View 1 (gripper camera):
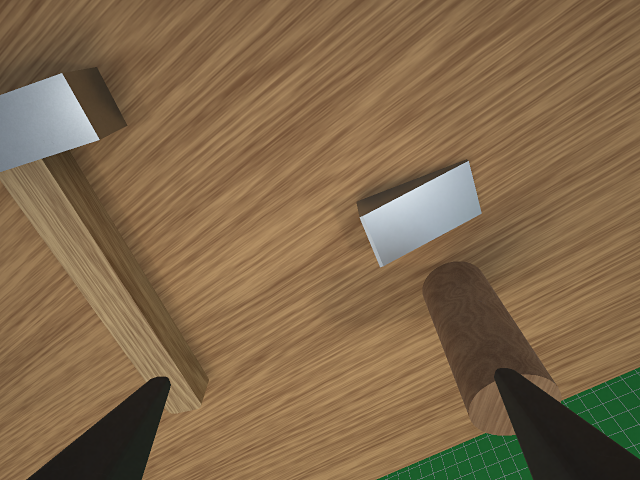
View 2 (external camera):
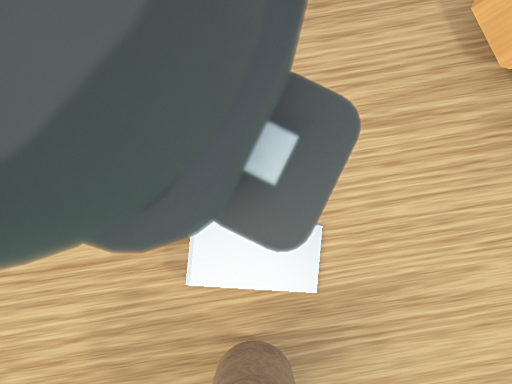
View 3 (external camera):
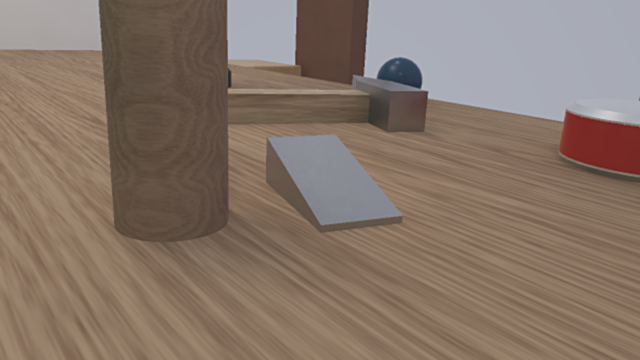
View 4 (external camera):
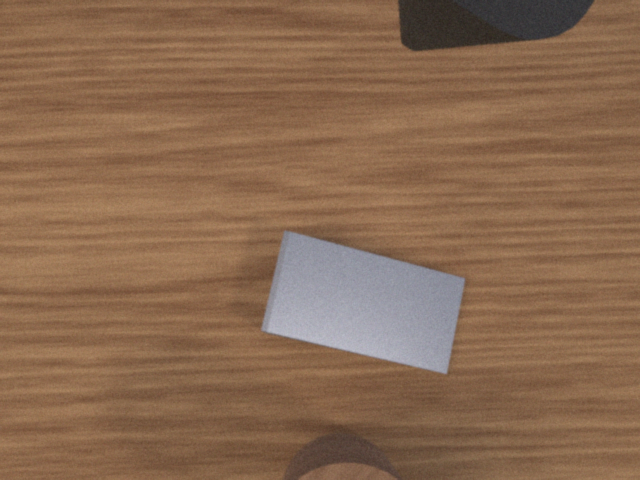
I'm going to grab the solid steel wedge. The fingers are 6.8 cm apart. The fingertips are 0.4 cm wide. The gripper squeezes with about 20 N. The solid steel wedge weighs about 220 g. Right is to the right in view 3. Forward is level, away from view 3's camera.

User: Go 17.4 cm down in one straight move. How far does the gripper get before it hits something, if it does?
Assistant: About 15.3 cm
